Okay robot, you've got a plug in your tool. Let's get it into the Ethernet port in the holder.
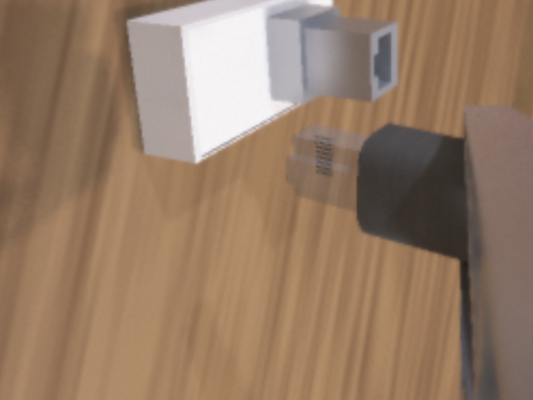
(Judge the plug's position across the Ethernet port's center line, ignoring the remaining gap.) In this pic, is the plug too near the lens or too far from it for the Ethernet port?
Too near
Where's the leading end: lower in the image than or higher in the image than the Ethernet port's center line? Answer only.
lower
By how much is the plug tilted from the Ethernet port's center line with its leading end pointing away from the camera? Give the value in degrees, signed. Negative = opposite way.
3
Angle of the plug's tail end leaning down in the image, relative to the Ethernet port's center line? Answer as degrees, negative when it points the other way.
4
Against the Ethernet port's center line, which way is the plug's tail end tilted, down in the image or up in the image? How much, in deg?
down, 4°
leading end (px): (303, 159)
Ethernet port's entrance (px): (384, 60)
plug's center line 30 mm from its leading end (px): (454, 196)
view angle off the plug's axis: 58°
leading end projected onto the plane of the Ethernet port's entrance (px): (300, 158)
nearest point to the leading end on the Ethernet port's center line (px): (387, 61)
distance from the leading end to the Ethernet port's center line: 38.9 mm
